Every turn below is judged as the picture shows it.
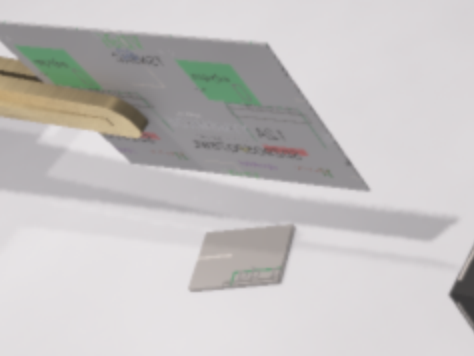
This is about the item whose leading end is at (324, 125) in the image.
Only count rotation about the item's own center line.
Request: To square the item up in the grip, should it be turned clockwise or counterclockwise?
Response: Counterclockwise
